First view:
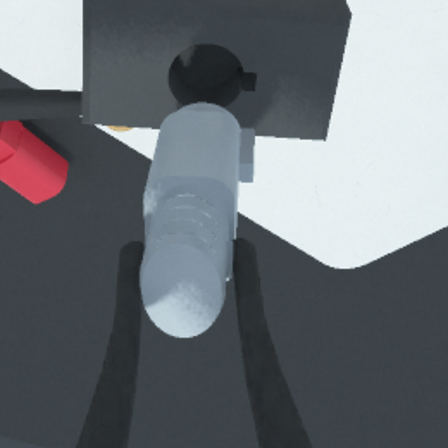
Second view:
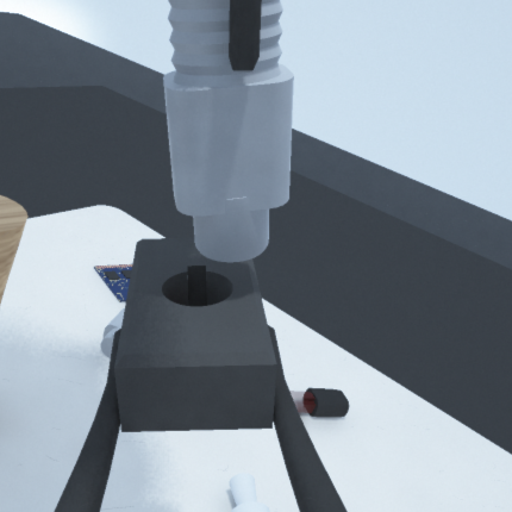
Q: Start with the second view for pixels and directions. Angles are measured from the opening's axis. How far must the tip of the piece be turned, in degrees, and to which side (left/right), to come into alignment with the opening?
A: 2.3 degrees, left
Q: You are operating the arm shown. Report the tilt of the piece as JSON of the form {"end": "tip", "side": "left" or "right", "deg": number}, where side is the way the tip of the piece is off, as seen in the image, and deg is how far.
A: {"end": "tip", "side": "right", "deg": 2.3}
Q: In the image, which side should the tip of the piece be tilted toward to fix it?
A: Left
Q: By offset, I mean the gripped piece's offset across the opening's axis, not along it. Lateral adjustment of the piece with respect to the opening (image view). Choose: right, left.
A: Left
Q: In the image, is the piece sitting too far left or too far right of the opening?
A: Right
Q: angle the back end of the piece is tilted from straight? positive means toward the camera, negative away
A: +5.2°
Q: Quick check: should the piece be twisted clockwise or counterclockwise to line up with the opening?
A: clockwise
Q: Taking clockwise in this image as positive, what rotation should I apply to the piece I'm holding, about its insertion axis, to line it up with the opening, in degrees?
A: +5.7°
